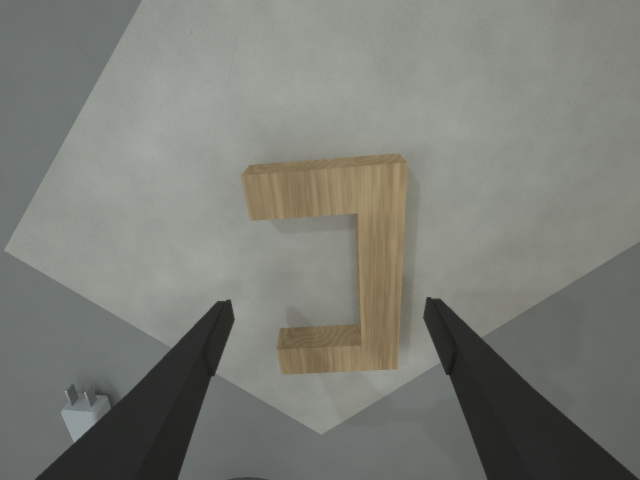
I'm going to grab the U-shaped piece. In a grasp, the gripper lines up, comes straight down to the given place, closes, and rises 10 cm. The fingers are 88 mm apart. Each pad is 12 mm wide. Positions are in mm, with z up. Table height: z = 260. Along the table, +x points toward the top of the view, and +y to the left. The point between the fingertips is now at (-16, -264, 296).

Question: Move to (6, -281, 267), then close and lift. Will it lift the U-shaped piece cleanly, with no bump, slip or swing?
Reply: Yes.

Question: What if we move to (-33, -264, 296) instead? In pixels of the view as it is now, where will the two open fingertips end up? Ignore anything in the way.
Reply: (237, 337) and (419, 335)

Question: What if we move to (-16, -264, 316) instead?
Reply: (220, 343) and (438, 341)

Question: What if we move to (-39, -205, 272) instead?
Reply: (144, 313) and (299, 311)

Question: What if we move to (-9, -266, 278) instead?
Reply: (243, 275) and (419, 273)

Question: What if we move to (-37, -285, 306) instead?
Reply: (279, 359) and (469, 358)

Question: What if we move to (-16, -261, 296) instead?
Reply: (226, 308) and (417, 306)
